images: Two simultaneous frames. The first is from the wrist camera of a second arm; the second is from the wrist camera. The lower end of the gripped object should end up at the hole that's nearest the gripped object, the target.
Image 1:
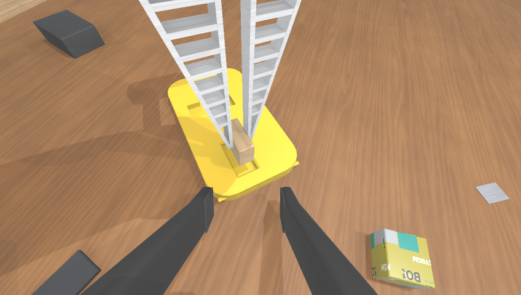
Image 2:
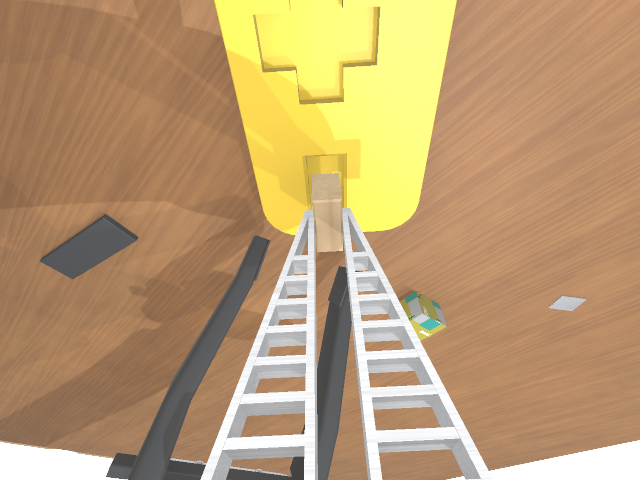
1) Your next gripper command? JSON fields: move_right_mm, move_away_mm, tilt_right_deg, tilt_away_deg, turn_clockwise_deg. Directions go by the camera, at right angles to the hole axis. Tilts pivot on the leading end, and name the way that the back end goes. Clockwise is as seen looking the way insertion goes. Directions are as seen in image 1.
{"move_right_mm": 0.0, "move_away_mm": 0.0, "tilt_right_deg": 0, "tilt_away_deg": 0, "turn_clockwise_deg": 0}

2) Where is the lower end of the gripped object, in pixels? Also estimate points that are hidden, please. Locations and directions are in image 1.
(238, 149)

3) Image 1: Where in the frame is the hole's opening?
(239, 154)

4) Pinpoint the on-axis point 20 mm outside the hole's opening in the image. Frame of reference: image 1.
(238, 141)

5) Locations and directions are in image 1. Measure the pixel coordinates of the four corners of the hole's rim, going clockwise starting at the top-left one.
(221, 143), (239, 136), (257, 167), (238, 175)

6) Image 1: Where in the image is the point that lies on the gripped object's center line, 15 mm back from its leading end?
(238, 138)

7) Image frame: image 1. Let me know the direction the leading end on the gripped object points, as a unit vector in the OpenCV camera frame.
[-0.06, 0.55, 0.84]

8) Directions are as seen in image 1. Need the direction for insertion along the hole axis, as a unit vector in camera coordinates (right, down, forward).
[-0.06, 0.55, 0.84]

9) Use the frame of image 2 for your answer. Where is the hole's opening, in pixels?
(326, 189)

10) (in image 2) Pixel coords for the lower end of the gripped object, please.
(327, 199)

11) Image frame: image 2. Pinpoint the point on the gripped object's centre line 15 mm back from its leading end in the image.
(328, 219)

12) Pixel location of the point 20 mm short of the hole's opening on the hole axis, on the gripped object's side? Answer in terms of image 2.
(327, 214)

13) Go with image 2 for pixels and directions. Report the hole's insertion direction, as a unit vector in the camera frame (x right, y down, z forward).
[-0.03, -0.68, 0.73]

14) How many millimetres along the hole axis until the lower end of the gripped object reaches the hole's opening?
8.8 mm

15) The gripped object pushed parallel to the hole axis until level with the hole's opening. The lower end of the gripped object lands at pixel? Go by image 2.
(326, 189)

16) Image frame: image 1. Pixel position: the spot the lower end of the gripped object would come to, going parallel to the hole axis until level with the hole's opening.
(239, 154)
